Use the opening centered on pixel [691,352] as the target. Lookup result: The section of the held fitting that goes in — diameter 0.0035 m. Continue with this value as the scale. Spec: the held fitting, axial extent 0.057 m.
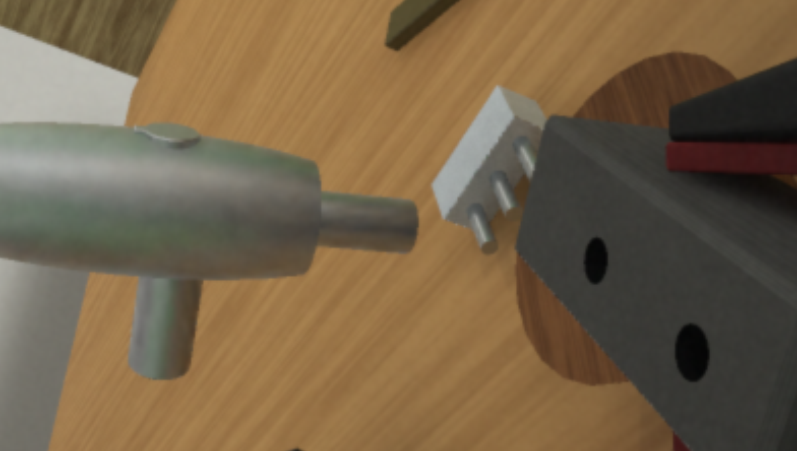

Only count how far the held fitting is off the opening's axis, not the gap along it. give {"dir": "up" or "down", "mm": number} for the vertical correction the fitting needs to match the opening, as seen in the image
{"dir": "down", "mm": 6.6}
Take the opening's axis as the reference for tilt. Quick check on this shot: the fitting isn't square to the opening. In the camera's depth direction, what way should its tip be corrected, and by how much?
Toward the camera, 2°
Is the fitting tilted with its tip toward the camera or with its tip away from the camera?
It's tilted 2° with its tip away from the camera.
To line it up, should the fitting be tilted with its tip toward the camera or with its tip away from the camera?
Tilt it 2° with its tip toward the camera.
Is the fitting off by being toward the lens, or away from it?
Toward the lens, 2.8 mm.
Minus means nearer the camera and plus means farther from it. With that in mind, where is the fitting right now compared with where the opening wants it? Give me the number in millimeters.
-2.8 mm
